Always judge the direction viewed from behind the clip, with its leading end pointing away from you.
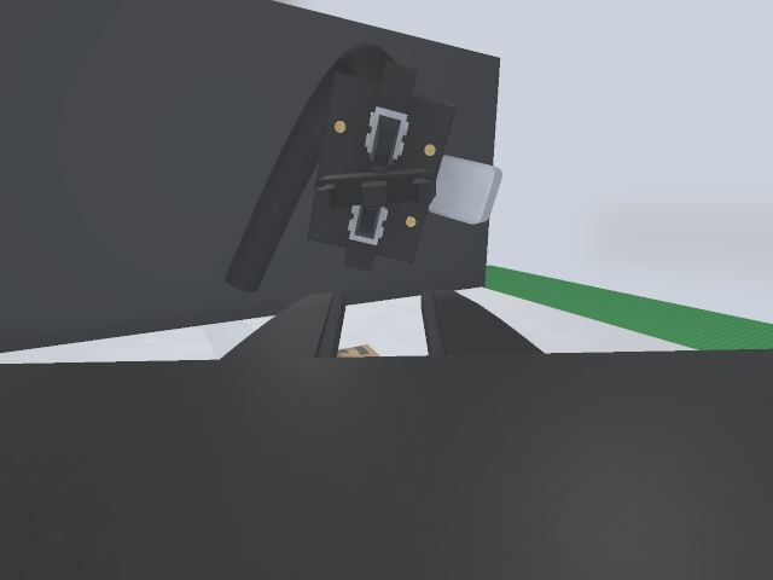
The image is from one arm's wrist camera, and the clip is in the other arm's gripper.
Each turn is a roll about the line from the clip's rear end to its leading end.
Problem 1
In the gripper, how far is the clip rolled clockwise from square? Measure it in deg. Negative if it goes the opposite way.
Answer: +17.3
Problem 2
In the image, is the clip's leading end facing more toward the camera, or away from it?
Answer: Toward
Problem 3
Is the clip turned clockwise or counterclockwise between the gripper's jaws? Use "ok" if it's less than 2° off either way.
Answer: Clockwise
